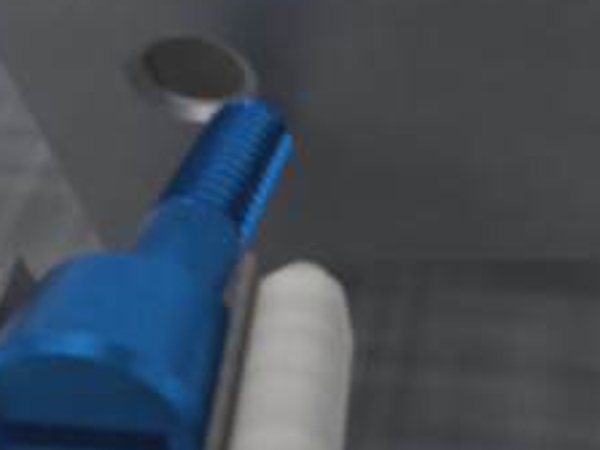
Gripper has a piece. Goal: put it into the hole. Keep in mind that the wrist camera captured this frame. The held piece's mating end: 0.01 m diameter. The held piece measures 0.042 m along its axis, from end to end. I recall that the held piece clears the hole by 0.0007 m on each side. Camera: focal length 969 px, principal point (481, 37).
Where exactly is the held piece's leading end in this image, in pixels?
(250, 134)
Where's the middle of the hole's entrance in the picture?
(191, 79)
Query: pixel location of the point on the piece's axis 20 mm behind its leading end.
(188, 247)
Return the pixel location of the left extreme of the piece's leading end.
(209, 121)
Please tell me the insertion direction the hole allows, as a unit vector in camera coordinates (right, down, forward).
[0.00, -0.71, 0.70]
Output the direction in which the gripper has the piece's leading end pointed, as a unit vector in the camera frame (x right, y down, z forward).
[0.08, -0.44, 0.89]
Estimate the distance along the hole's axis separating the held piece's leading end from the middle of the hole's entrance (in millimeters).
1.7
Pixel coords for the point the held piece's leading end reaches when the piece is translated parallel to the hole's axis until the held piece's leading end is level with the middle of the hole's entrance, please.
(252, 123)
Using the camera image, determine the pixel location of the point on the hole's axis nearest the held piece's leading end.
(188, 91)
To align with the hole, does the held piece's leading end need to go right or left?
Left
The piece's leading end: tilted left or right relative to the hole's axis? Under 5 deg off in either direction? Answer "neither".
Right
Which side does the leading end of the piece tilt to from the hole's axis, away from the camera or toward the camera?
Away
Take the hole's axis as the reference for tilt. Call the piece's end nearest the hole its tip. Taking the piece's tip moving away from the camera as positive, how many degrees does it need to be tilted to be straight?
-16.5°
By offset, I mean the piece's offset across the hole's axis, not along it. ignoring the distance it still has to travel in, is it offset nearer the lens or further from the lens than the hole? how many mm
further from the lens, 5.3 mm
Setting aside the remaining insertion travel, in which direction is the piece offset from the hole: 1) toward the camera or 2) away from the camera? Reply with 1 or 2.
2
